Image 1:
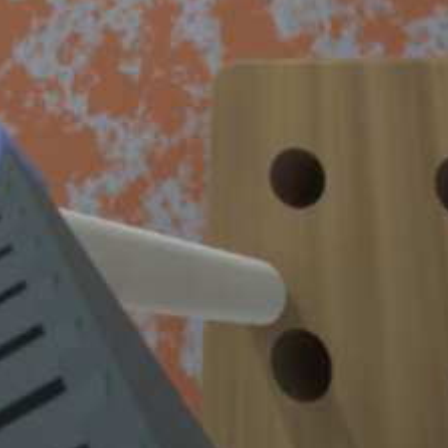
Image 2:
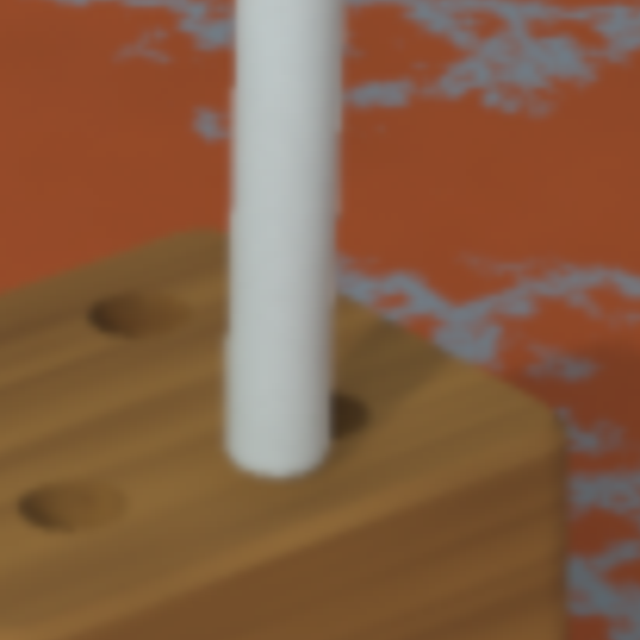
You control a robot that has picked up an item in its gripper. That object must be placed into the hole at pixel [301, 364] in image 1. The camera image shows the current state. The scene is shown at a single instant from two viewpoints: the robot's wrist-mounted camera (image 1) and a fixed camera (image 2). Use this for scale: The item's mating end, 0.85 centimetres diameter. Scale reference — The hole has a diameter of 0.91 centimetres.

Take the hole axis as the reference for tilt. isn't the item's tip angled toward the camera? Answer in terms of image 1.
yes
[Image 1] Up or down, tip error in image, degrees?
Up 2°
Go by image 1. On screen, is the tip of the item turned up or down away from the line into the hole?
up
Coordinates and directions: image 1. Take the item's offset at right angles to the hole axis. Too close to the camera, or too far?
Too far.
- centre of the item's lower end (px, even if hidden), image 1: (260, 292)
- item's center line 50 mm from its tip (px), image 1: (106, 263)
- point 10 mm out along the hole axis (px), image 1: (281, 362)
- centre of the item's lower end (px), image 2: (276, 453)
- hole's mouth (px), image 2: (316, 415)
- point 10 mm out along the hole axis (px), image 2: (314, 306)
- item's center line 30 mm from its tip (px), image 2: (287, 116)
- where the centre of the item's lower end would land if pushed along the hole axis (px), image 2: (277, 469)
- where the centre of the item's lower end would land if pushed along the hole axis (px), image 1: (263, 293)
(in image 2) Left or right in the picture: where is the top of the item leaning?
Right
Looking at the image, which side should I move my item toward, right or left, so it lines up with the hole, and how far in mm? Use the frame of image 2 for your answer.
Right, 3.4 mm
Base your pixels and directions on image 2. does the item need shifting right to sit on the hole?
yes
